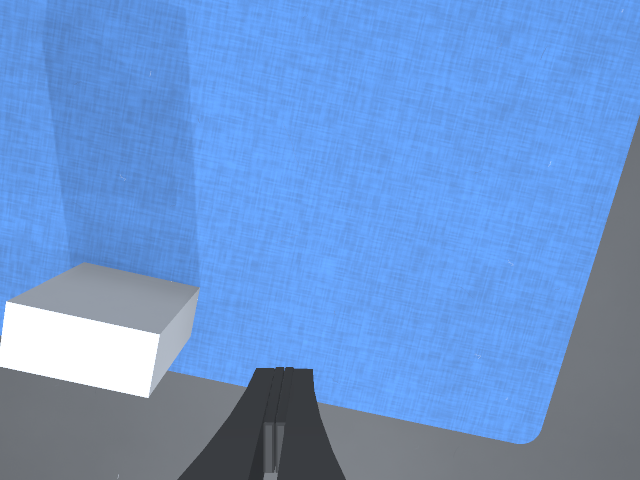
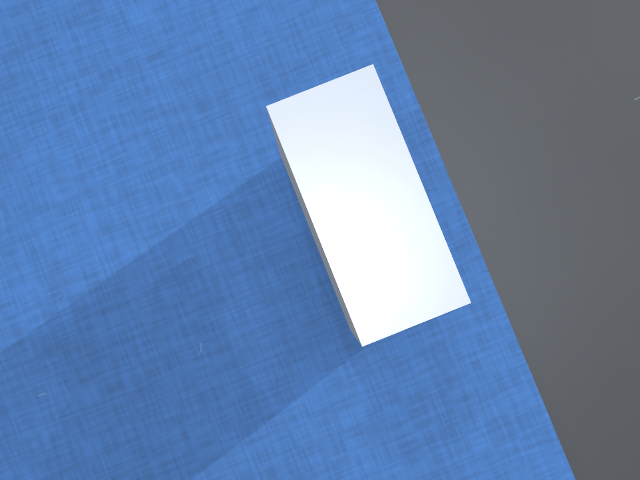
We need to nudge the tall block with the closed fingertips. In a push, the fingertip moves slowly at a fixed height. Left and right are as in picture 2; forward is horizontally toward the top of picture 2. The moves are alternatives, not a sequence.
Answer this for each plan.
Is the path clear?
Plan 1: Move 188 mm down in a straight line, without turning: No
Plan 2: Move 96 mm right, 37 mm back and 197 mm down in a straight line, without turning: No
